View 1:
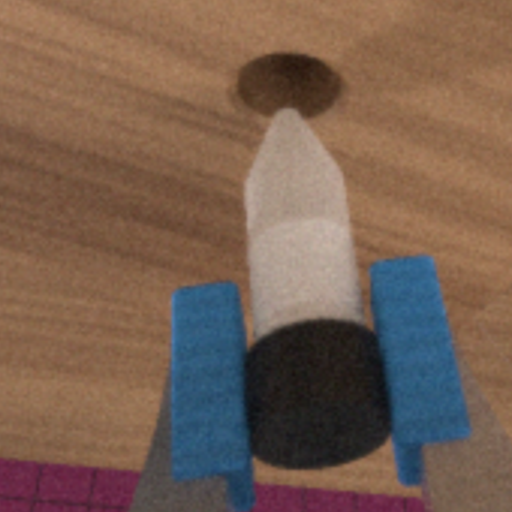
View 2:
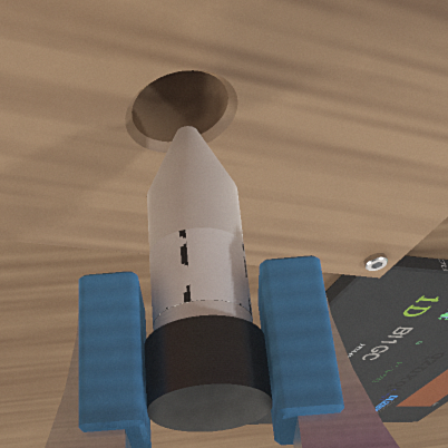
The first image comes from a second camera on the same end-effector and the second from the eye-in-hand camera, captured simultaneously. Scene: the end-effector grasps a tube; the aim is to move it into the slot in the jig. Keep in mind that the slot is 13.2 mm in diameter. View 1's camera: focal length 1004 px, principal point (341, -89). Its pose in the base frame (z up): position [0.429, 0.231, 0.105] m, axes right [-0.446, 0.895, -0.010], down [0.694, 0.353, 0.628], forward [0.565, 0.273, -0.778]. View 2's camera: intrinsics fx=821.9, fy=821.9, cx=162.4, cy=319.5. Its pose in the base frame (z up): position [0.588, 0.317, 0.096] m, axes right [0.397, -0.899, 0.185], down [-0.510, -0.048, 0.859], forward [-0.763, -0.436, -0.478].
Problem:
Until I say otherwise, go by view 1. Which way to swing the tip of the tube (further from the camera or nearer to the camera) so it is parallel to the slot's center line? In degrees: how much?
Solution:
nearer, 1 deg

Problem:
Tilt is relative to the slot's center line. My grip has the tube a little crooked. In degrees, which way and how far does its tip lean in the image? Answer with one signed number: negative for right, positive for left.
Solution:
8°

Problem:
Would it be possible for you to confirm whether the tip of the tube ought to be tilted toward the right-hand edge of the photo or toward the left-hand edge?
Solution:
It ought to be tilted toward the right-hand edge.

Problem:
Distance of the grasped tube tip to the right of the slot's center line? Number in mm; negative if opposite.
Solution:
0.0

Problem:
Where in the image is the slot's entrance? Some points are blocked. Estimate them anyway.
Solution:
(288, 94)

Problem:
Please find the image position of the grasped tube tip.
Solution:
(286, 115)

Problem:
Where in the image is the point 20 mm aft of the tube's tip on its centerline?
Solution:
(302, 258)

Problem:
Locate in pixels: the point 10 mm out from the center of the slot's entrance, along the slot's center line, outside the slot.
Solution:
(283, 158)

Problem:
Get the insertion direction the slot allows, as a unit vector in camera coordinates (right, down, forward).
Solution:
[0.01, -0.63, 0.78]

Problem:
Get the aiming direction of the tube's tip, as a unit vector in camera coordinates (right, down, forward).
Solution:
[-0.13, -0.62, 0.78]

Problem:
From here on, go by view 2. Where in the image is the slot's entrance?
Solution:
(181, 113)

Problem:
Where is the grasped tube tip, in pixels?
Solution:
(187, 133)

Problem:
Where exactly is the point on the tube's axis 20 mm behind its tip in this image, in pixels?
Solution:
(197, 262)

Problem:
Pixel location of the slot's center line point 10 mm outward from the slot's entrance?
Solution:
(197, 171)

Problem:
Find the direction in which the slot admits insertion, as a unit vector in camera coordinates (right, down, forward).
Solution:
[-0.19, -0.86, 0.48]

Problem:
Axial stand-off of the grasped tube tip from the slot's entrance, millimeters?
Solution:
3.5 mm

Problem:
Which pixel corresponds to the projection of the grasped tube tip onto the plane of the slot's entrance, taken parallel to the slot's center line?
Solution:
(181, 113)

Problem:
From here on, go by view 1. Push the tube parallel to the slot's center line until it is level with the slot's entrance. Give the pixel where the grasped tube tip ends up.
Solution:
(288, 93)
